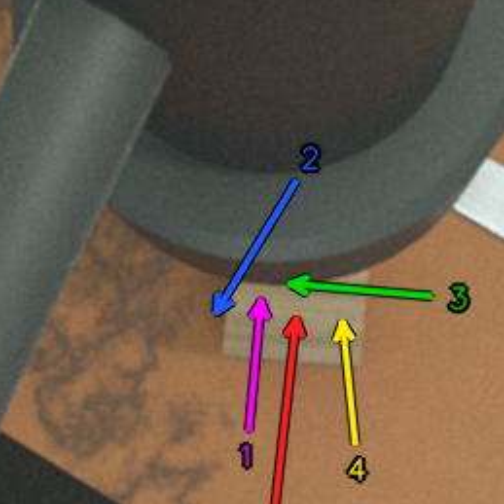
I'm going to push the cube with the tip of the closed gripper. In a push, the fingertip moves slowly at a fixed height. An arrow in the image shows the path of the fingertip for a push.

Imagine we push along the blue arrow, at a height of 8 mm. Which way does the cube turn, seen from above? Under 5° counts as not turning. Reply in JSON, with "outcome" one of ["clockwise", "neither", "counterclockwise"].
{"outcome": "counterclockwise"}

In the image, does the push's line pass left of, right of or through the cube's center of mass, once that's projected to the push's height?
Left of it

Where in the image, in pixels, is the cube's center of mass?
(298, 299)

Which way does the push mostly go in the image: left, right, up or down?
down
